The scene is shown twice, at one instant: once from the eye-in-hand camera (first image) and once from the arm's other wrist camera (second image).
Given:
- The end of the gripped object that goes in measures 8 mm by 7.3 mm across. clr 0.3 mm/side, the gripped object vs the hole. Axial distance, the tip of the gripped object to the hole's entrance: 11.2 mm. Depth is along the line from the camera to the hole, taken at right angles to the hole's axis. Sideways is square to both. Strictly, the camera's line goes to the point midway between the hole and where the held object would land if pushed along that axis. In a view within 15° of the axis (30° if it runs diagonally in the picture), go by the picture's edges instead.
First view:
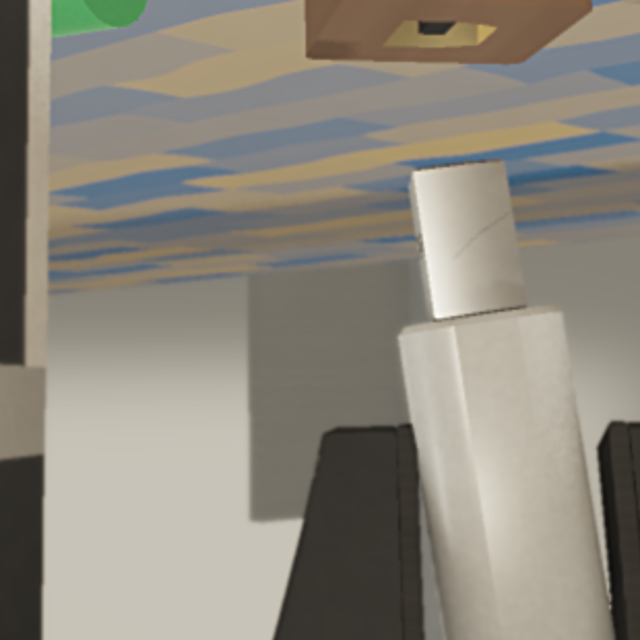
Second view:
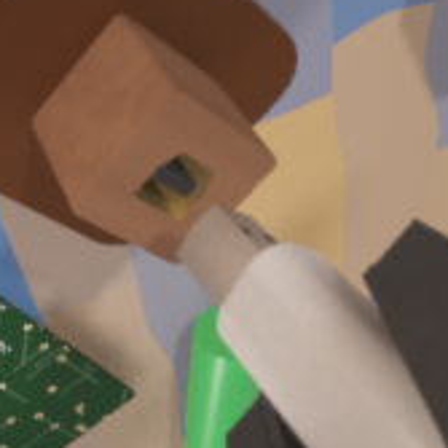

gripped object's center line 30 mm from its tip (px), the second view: [369, 406]
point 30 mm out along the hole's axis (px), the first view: [449, 406]
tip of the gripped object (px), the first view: [455, 169]
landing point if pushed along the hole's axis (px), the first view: [451, 34]
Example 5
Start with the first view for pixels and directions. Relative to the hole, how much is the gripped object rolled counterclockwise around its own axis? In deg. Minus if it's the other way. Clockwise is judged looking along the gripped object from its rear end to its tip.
10
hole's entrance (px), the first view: [440, 35]
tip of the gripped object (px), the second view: [216, 235]
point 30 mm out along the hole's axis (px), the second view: [286, 357]
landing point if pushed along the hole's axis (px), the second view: [180, 179]
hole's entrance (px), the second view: [177, 185]
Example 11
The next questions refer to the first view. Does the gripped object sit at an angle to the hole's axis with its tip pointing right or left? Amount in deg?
left, 7°
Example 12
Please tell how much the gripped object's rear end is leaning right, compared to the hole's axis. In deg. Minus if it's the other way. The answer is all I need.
7
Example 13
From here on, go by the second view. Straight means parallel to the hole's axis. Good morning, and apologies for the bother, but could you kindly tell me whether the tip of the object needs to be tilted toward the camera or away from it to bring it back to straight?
Toward
